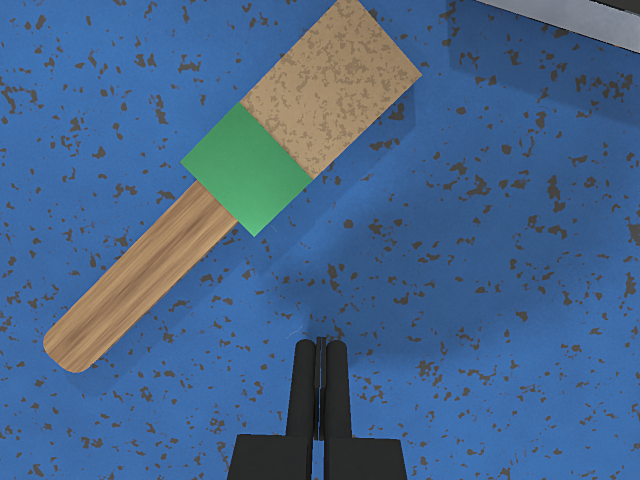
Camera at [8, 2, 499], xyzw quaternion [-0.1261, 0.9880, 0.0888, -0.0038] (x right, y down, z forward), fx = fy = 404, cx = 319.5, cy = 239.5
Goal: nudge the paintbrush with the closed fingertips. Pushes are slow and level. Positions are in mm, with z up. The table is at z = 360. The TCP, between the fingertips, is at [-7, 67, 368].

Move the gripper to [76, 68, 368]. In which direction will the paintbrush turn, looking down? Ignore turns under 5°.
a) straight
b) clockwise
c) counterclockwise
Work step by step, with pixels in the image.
The push goes from [320, 362] to [85, 306].
In the image, it goes mostly left.
The center of mass is at [229, 191].
The push's line passes below the center of mass.
Pushing left, below the center of mass, turns it clockwise.
Answer: b

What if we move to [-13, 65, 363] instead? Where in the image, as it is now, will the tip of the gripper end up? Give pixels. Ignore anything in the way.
[338, 355]

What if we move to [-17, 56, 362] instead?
[356, 333]

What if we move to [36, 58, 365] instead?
[209, 304]

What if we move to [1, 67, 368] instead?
[298, 356]
